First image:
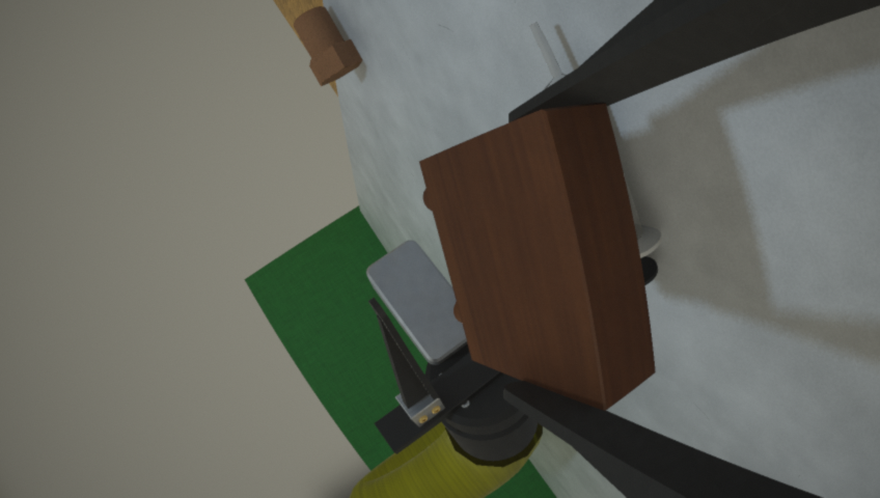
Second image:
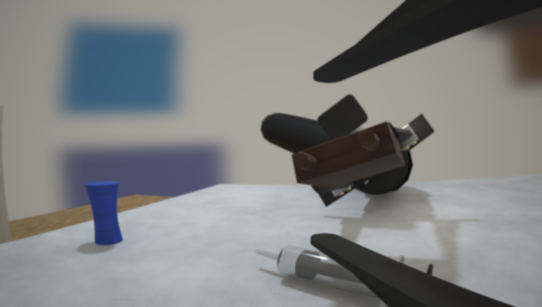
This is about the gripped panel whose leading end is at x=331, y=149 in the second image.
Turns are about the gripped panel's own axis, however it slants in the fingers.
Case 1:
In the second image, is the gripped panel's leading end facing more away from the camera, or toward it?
Toward
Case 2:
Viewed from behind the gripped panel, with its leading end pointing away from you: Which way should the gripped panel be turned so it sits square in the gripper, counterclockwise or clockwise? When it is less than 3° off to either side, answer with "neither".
Clockwise
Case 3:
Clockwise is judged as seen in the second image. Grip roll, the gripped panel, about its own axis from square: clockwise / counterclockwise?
Clockwise
